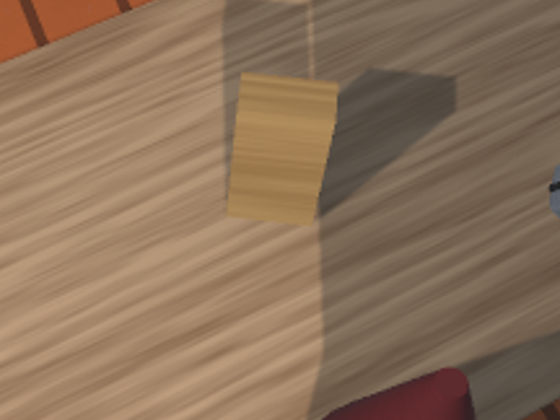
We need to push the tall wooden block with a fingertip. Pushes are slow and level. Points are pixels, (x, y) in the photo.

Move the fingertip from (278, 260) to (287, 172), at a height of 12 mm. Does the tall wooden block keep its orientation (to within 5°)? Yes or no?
No

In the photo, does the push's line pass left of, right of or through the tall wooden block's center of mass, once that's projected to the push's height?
Right of it

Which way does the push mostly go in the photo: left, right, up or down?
up
